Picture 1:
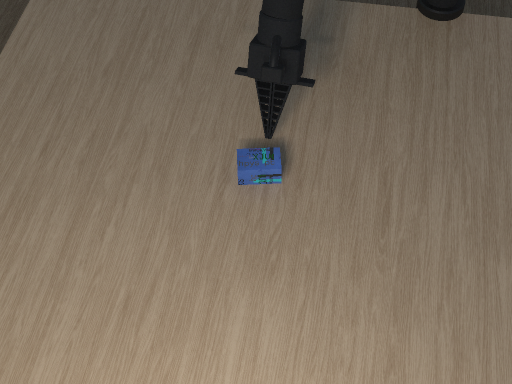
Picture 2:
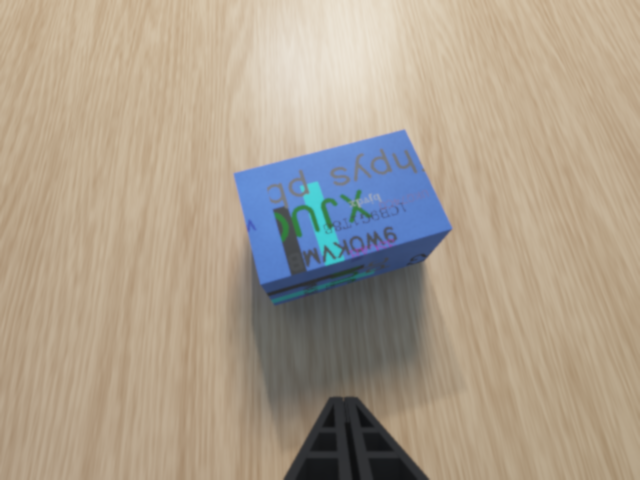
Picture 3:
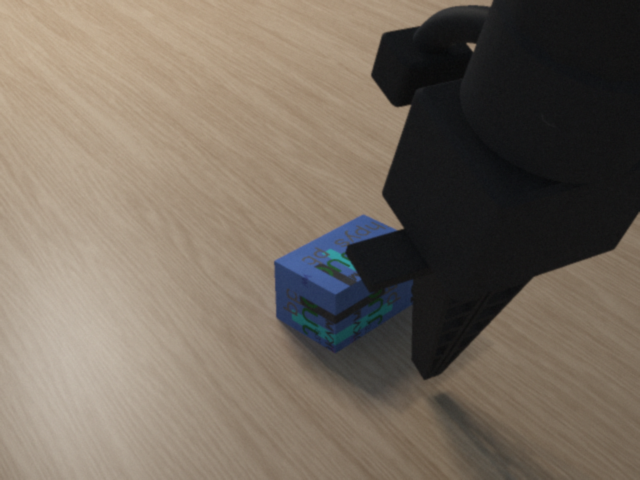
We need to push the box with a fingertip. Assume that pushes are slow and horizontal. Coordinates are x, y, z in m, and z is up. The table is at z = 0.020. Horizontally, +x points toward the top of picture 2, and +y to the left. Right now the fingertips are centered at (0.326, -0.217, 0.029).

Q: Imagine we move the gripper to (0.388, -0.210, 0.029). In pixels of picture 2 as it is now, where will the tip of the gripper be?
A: (323, 252)

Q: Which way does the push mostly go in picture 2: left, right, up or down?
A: up

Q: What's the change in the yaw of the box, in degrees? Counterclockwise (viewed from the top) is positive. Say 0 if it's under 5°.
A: -17
